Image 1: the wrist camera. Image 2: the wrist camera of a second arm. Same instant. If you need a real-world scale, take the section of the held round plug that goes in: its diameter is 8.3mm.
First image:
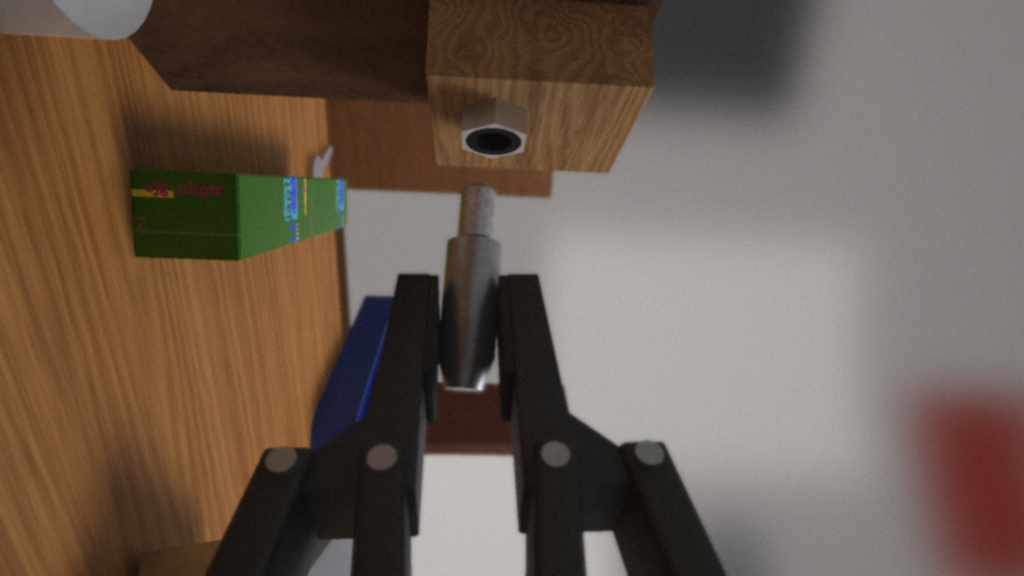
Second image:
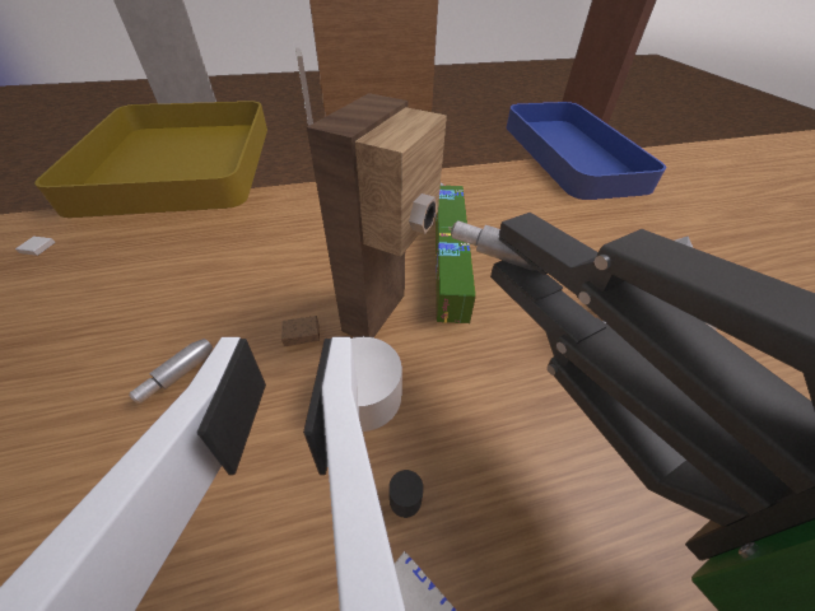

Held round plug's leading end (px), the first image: (479, 188)
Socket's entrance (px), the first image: (493, 142)
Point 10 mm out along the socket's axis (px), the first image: (492, 180)
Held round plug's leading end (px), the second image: (453, 228)
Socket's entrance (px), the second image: (429, 215)
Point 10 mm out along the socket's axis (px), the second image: (449, 221)
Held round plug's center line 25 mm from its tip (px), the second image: (504, 246)
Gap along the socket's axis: 12.3 mm
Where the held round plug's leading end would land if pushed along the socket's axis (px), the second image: (429, 221)
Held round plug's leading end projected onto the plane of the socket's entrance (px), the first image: (480, 140)

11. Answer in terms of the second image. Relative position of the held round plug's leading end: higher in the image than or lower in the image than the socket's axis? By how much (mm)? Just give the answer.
Lower, 2.8 mm

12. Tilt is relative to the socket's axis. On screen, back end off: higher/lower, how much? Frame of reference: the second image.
Lower, 2.1°

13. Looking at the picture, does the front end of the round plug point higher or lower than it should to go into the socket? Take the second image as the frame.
higher

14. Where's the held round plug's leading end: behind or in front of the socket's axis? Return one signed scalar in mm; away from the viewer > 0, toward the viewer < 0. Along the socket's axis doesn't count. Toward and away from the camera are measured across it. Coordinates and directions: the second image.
1.4

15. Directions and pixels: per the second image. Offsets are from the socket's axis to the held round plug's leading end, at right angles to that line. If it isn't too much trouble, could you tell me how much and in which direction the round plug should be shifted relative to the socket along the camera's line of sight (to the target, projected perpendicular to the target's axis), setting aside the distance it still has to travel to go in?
1.4 mm toward the camera
